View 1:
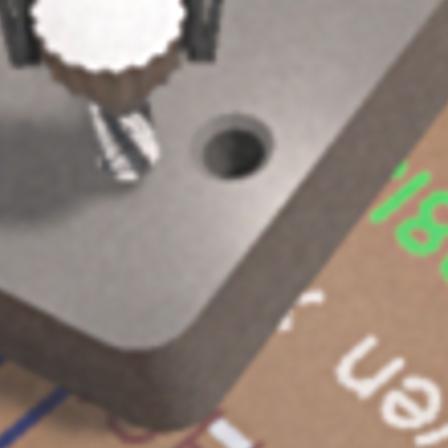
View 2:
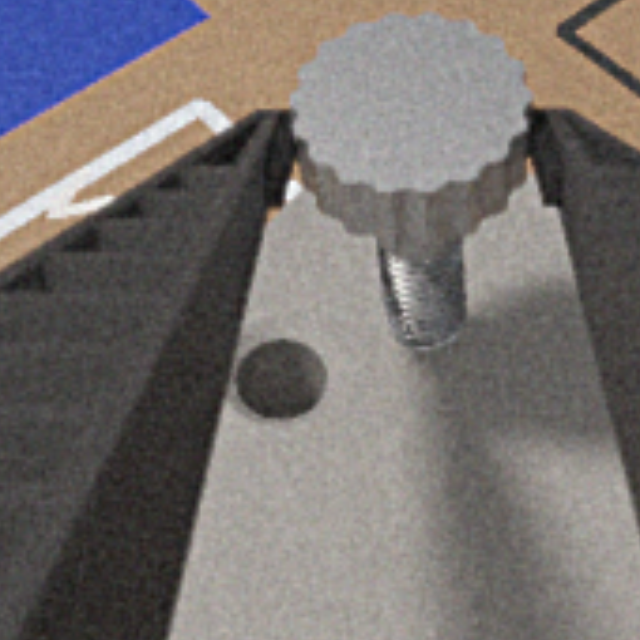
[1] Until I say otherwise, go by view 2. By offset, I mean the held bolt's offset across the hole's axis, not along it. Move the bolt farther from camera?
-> No

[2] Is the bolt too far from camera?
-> Yes

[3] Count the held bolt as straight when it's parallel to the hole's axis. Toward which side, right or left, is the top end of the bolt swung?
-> left

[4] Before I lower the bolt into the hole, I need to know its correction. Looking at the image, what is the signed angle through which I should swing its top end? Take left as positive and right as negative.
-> -6.0°

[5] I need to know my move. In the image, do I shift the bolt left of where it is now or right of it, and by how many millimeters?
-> Left of it, 17.0 mm
